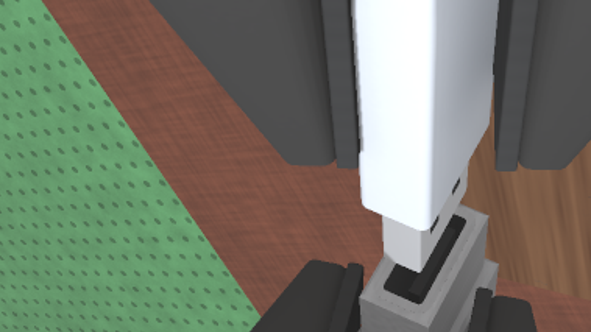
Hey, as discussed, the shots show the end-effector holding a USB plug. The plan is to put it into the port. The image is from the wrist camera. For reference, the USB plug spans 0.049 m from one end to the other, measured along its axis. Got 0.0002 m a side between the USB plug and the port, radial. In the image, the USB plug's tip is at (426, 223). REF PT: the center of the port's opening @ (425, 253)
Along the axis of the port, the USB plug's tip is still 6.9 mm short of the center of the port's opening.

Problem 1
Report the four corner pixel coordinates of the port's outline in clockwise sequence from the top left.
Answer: (430, 204), (468, 219), (421, 306), (381, 288)
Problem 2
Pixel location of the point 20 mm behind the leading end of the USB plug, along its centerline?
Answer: (428, 117)
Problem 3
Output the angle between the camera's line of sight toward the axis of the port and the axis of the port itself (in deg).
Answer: 29
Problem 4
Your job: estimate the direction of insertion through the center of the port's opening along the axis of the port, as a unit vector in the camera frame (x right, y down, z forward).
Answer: [-0.06, 0.58, 0.81]
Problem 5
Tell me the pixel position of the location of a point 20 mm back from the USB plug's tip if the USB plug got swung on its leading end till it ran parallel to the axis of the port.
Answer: (427, 117)
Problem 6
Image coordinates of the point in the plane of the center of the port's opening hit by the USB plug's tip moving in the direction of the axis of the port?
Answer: (425, 253)
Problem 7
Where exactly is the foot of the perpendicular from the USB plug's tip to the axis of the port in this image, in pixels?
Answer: (426, 223)
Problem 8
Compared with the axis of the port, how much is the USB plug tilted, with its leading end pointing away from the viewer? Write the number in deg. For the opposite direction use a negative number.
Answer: 0
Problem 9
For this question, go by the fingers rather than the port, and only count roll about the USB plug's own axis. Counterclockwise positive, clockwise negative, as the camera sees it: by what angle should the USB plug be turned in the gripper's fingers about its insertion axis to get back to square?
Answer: 25°
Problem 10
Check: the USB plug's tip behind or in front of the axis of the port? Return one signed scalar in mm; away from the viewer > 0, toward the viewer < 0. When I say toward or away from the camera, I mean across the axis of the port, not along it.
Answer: 0.0
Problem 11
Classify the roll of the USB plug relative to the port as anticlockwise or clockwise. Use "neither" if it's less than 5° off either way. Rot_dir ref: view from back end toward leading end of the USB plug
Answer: neither
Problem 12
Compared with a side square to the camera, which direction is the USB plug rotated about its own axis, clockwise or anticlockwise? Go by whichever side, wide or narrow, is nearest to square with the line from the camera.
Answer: Clockwise
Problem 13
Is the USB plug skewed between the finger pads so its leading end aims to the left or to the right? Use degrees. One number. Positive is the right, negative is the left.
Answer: 0
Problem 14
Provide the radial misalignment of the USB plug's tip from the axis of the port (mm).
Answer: 0.0
